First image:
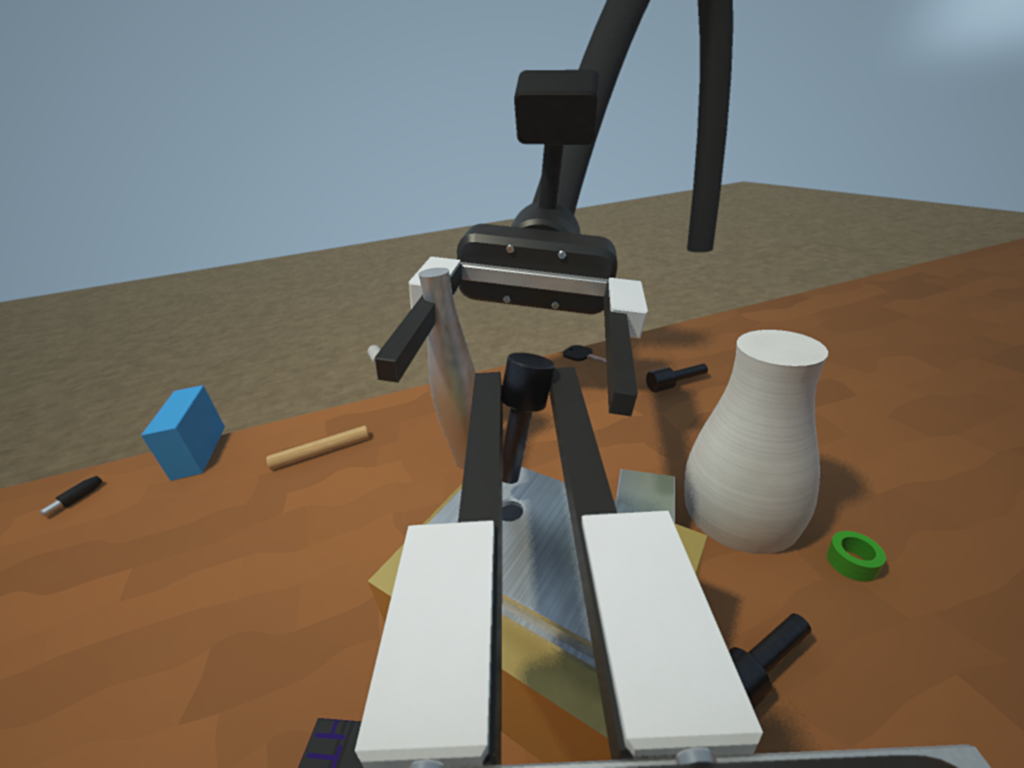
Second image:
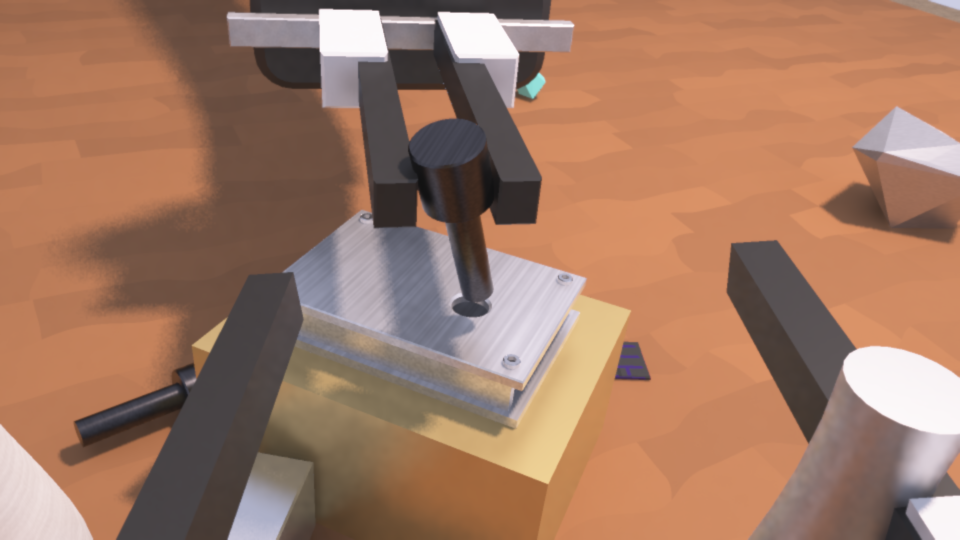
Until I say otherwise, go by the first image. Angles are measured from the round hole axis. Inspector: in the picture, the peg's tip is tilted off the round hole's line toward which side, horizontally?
Left
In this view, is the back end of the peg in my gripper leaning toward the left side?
No
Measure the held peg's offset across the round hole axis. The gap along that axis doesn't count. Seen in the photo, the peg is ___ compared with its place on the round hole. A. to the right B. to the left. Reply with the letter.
A
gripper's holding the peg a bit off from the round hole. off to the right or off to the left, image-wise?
to the right
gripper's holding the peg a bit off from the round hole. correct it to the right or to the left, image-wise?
to the left
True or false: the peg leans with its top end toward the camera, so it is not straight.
False
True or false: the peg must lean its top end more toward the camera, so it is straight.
True
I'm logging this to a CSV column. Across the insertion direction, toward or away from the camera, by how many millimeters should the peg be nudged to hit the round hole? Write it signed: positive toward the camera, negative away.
7.4
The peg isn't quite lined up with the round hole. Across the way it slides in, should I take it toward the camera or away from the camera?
toward
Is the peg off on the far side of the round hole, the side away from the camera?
Yes
